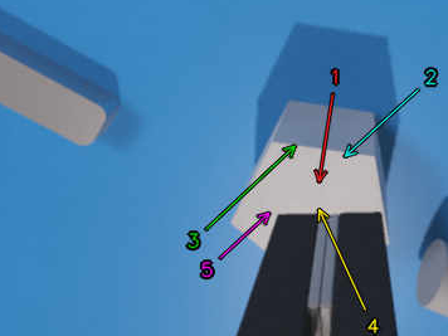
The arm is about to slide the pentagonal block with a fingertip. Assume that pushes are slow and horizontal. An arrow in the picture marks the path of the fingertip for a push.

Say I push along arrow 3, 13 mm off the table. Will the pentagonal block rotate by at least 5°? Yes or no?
Yes
